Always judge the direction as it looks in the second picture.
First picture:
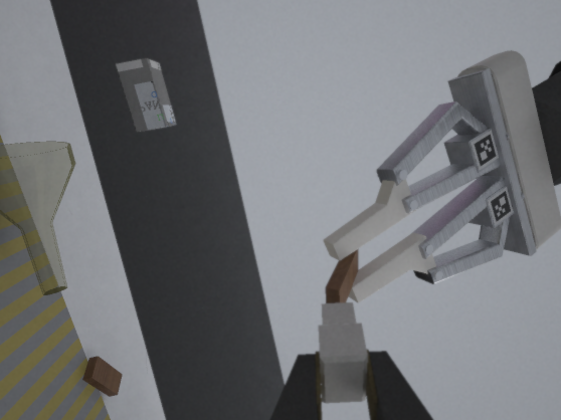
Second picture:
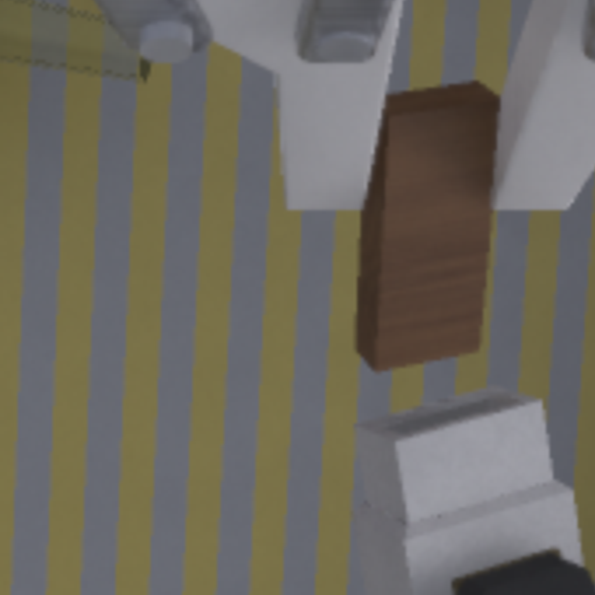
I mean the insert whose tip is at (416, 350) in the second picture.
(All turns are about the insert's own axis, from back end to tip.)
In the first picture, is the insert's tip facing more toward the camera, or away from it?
toward

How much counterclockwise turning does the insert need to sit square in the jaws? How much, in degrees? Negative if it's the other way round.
-21

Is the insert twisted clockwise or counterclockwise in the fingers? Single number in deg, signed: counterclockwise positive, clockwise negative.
21

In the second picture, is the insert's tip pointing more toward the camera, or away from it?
away
